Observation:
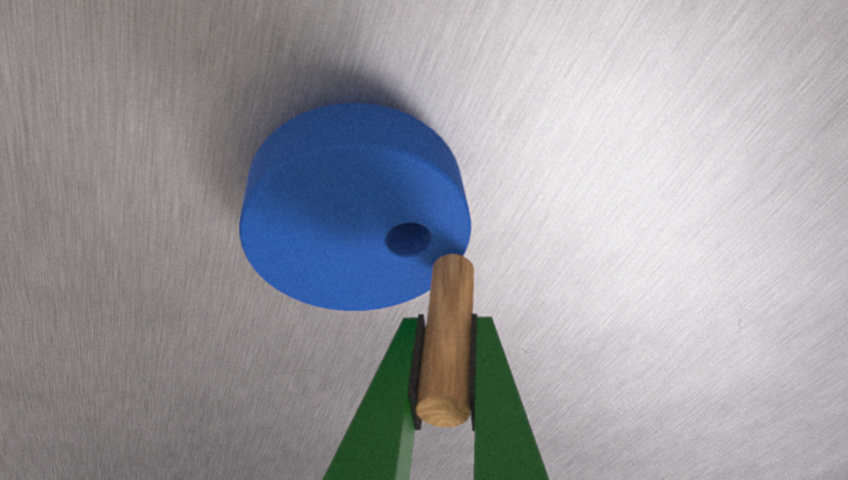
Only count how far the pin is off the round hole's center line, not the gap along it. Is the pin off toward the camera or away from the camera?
away from the camera
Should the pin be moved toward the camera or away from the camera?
toward the camera
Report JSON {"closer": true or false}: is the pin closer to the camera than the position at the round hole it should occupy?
{"closer": false}
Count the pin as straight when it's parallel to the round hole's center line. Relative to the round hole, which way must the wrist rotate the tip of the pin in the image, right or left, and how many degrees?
Left, 10 degrees
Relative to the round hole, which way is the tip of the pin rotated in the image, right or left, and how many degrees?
Right, 10 degrees
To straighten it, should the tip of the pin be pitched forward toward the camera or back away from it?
The tip should be pitched forward toward the camera.
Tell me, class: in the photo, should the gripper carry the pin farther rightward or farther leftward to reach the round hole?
It should carry it farther leftward.
